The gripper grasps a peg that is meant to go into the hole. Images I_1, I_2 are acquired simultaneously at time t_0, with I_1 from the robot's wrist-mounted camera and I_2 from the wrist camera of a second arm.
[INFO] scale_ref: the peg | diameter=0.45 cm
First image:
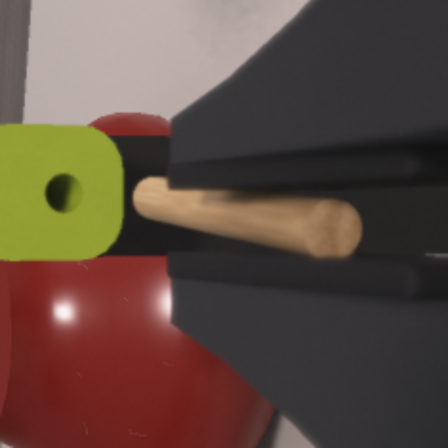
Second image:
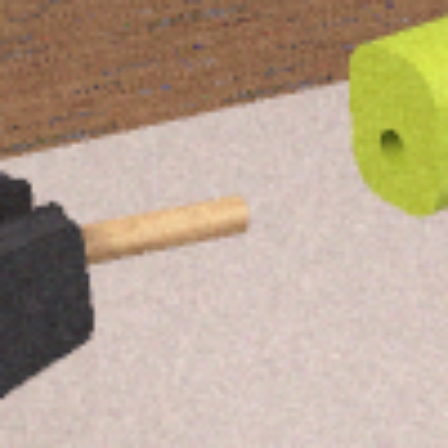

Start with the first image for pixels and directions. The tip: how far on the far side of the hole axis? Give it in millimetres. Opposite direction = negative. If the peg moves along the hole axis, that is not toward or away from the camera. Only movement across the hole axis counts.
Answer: 1.5

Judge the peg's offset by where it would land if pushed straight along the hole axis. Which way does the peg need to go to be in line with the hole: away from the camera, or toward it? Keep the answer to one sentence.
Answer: It needs to go toward the camera.

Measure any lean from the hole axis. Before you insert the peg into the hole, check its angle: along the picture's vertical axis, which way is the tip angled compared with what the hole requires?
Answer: Up

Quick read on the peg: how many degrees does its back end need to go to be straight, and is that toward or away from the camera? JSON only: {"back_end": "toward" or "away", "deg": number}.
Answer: {"back_end": "away", "deg": 7}

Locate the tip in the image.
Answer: [154, 197]

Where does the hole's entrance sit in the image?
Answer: [63, 193]

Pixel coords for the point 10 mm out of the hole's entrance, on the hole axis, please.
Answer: [96, 191]

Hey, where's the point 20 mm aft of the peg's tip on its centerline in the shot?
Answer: [228, 211]

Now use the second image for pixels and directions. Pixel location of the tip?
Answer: [239, 214]

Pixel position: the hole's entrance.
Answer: [393, 149]

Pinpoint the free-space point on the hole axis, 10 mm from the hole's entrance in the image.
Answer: [326, 174]

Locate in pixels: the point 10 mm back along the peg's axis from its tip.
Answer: [161, 230]

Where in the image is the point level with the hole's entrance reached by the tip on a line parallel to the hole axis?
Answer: [388, 158]

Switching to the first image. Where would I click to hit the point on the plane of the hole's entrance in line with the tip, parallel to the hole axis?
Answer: [75, 201]
